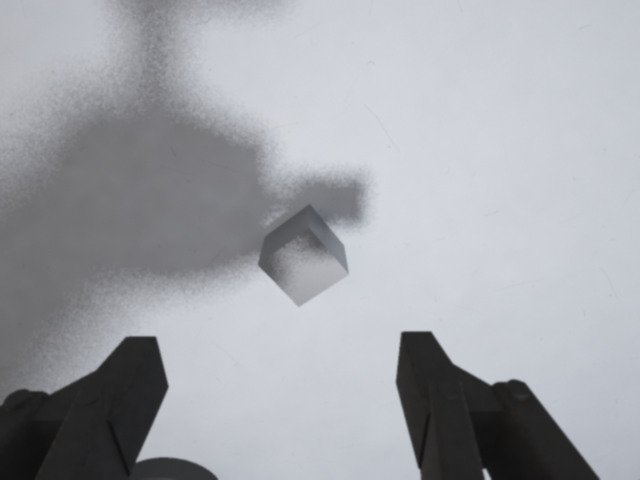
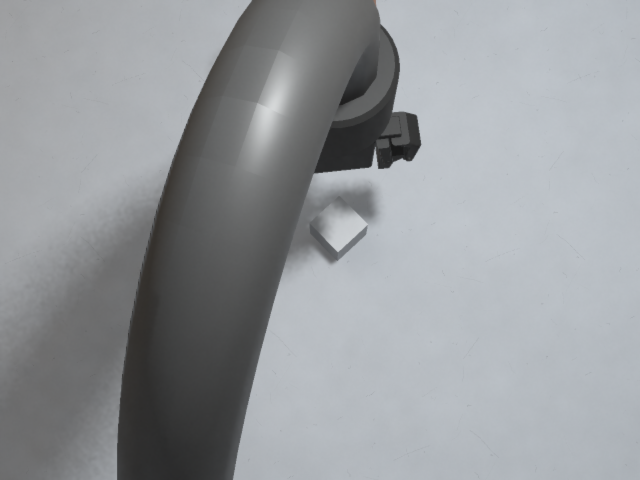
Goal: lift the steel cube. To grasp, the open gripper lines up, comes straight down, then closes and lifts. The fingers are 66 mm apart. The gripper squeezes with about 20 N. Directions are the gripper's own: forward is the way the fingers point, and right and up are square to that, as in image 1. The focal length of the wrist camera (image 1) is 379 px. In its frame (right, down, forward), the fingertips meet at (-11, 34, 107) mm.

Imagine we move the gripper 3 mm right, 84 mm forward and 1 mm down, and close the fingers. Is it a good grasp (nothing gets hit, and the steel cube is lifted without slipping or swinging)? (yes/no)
no

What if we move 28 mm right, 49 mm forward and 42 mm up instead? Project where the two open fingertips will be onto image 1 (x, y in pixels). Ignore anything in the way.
(271, 168) and (459, 166)

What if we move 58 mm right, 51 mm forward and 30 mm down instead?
(349, 327) and (499, 324)

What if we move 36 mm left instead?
(32, 365) and (268, 361)

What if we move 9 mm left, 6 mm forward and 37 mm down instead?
(162, 433) and (358, 429)
